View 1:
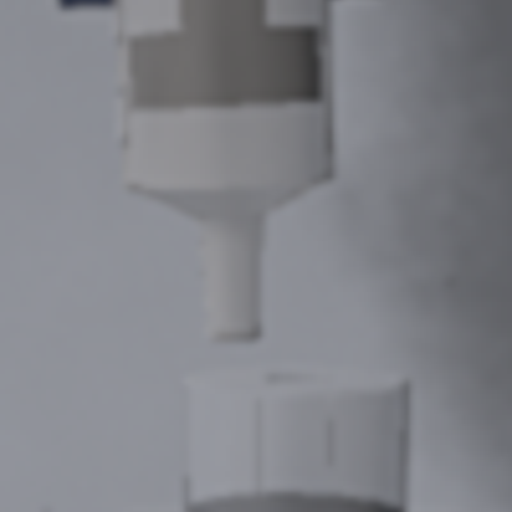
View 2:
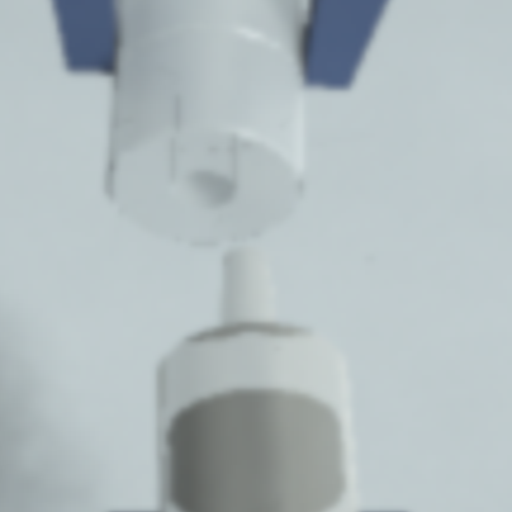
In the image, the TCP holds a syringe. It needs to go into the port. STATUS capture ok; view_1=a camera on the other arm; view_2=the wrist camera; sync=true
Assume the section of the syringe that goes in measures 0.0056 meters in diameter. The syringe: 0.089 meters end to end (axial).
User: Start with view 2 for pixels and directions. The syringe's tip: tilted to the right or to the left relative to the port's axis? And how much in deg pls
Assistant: left, 3.0°
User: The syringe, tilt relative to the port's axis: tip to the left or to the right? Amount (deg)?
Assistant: left, 3.0°
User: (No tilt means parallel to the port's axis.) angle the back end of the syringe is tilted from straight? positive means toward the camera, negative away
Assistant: +2.6°
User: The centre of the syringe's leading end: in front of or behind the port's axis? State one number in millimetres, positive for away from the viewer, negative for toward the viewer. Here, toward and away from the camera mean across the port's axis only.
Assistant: 7.7
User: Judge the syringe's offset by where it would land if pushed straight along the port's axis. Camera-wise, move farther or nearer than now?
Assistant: Nearer
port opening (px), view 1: x=296, y=378
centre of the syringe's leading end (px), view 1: x=234, y=337
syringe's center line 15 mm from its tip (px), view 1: x=228, y=161
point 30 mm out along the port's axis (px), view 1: x=302, y=1
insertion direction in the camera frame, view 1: [0.00, 0.98, 0.17]
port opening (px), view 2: x=203, y=190
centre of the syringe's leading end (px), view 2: x=245, y=260
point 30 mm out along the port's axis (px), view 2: x=195, y=476
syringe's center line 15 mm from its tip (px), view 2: x=251, y=390
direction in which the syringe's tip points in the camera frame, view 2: [-0.01, -0.89, 0.46]
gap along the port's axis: 2.7 mm
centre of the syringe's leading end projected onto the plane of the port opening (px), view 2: x=245, y=237
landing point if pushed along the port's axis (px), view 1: x=234, y=368
